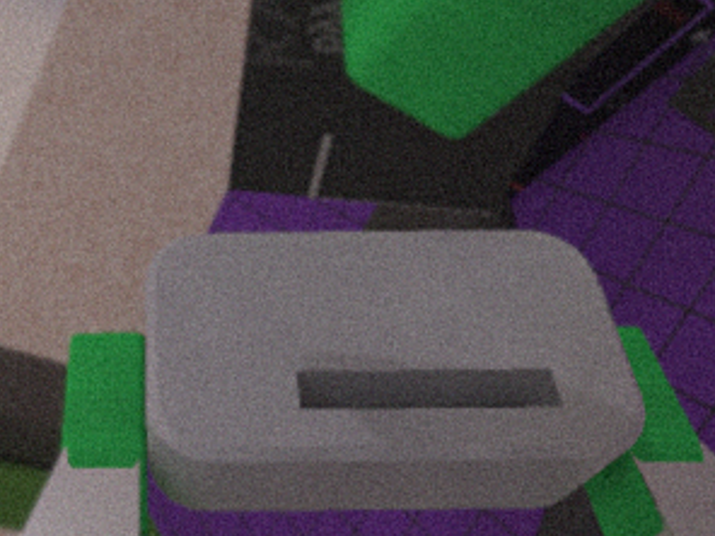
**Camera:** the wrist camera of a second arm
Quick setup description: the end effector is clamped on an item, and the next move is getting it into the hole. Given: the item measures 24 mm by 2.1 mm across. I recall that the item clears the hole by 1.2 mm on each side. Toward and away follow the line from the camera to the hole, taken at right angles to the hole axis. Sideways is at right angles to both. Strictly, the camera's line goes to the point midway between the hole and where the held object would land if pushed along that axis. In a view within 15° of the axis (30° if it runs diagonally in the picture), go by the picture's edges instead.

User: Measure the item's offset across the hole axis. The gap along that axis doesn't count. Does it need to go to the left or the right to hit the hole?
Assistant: right
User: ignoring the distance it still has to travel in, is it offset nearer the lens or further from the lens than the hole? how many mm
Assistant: further from the lens, 6.2 mm
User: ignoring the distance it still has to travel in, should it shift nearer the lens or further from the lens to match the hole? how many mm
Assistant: nearer the lens, 6.2 mm
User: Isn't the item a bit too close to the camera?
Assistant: No
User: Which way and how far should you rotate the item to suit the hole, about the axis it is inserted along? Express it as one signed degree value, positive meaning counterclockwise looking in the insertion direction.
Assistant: +7.2°
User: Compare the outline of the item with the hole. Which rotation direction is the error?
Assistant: Clockwise
